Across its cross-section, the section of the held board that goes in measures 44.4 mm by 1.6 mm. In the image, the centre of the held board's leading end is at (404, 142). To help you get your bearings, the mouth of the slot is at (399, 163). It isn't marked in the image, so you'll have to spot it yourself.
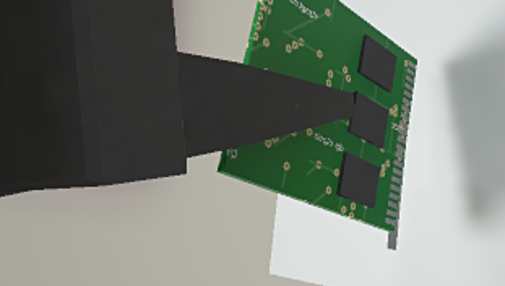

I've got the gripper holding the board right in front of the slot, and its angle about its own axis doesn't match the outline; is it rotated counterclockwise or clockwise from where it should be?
It's rotated 8° counterclockwise from where it should be.

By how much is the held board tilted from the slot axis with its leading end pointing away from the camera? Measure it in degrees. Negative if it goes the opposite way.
0

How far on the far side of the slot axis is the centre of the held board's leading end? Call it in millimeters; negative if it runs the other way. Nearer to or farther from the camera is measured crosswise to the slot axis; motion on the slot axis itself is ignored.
-10.3

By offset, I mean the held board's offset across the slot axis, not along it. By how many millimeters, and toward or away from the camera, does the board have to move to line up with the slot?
10.3 mm away from the camera.

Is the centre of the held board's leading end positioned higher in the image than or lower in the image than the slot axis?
higher

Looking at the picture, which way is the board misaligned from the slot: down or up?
Up

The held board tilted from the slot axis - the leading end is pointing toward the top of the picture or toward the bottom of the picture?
down

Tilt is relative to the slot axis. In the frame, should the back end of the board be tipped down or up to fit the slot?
down

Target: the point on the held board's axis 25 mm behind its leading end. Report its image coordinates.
(338, 105)

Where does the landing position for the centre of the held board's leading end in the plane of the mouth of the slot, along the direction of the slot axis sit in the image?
(433, 145)

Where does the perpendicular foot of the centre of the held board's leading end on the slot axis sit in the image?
(369, 161)

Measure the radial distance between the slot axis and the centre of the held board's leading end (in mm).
11.7
